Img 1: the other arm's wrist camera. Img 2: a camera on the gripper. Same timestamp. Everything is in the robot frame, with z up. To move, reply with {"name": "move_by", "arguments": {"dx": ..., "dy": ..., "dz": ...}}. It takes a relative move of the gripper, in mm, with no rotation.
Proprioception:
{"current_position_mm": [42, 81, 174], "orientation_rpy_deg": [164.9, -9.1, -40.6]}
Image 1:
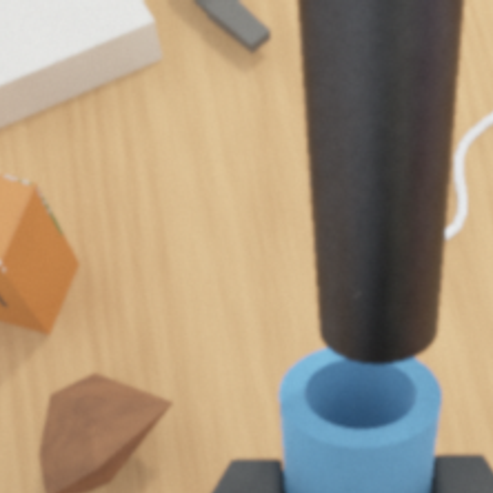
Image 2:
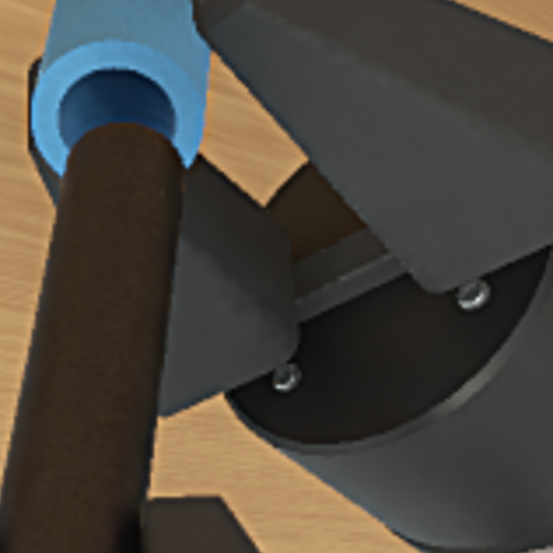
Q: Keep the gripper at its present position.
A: {"name": "move_by", "arguments": {"dx": 0, "dy": 0, "dz": 0}}
